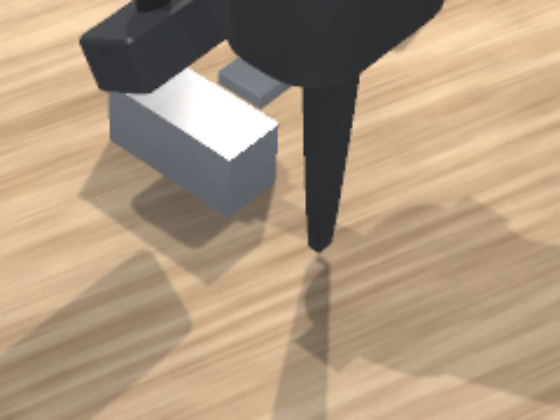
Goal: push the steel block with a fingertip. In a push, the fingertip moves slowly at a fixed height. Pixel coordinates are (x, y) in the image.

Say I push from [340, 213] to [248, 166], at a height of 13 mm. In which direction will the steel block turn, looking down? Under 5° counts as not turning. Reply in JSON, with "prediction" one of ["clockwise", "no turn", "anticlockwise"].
{"prediction": "no turn"}
